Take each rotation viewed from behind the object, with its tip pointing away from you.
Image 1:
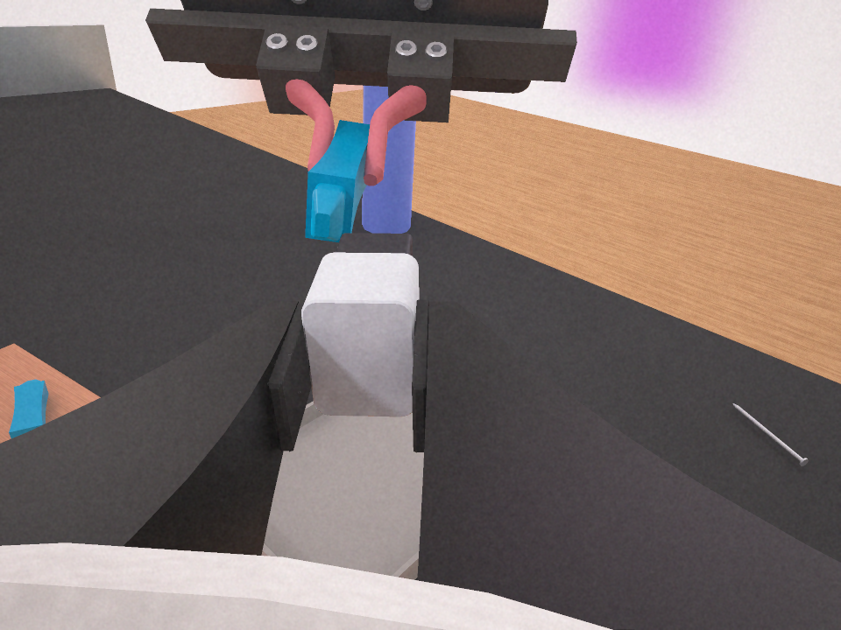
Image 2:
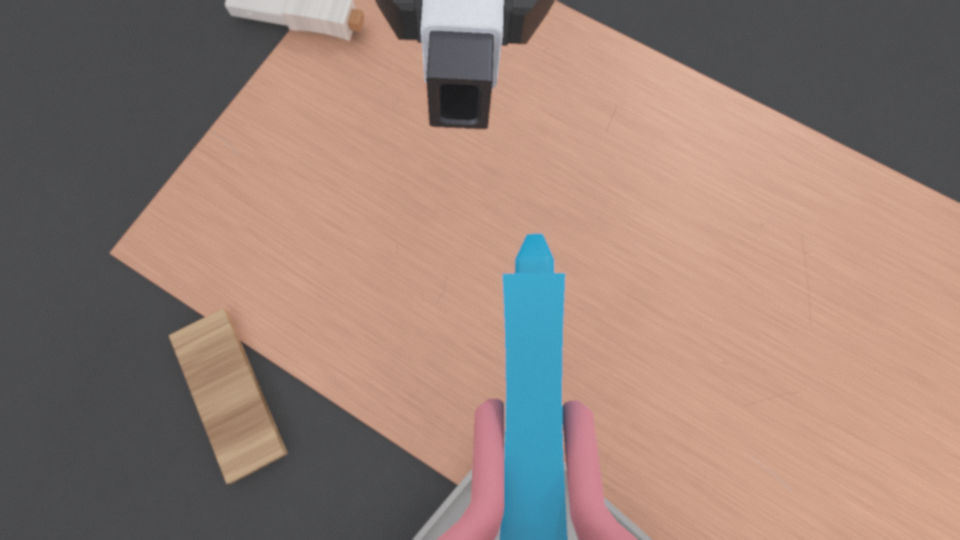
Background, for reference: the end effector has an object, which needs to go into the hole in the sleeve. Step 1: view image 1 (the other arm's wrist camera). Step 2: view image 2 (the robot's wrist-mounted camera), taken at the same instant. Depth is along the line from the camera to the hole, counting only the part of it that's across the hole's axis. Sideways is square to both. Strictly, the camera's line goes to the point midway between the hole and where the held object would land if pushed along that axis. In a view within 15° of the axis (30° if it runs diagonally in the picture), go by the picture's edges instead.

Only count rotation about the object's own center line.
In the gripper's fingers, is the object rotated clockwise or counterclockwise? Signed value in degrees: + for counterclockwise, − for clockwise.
6
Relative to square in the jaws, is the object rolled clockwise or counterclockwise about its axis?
Counterclockwise
